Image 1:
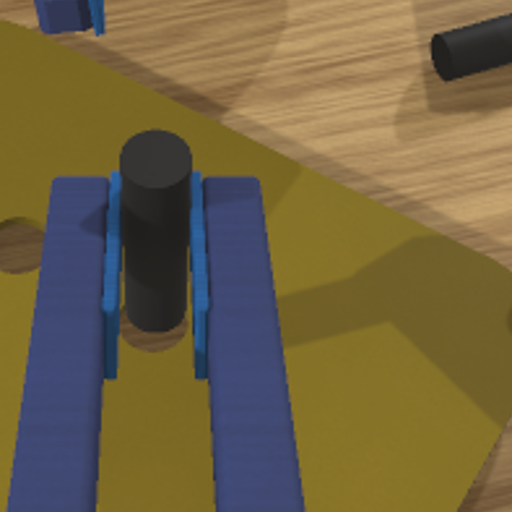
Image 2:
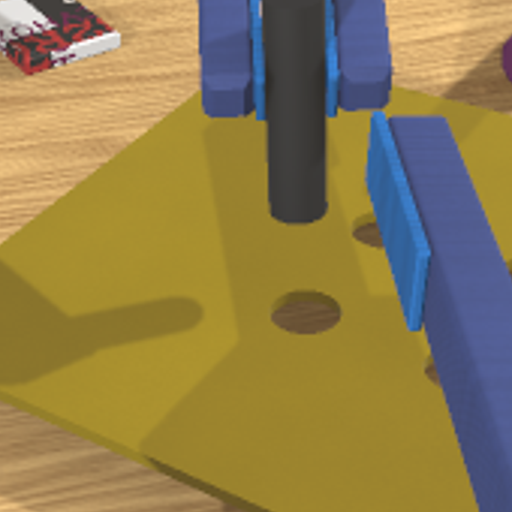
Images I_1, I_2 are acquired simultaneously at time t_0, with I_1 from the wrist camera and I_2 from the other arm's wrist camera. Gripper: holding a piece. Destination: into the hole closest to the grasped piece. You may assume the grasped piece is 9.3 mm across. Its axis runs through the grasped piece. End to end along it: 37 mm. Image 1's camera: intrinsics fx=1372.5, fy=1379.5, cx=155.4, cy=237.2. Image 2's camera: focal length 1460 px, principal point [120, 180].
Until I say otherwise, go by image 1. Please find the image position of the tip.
[155, 306]

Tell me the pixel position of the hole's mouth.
[153, 321]

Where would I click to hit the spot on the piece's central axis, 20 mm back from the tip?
[155, 232]

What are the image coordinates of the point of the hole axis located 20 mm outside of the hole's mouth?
[151, 251]

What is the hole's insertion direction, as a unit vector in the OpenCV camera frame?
[0.01, 0.57, 0.82]

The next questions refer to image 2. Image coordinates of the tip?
[298, 208]

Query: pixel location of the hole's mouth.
[305, 311]

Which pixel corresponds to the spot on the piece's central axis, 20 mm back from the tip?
[295, 98]

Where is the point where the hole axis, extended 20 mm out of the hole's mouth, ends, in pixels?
[304, 208]

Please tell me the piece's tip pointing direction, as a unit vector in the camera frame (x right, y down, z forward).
[0.08, 0.85, 0.51]

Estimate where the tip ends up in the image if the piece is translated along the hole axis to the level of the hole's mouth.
[298, 286]

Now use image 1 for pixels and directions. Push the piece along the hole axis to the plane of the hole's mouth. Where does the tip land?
[157, 357]

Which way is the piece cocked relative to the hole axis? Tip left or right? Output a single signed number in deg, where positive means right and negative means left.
-1

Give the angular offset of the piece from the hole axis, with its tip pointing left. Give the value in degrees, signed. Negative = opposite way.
1

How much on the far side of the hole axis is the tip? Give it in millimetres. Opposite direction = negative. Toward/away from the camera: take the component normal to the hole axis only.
-6.8

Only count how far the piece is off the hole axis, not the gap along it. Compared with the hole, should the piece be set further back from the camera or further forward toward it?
Further back

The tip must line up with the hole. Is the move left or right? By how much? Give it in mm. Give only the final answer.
0.5 mm left
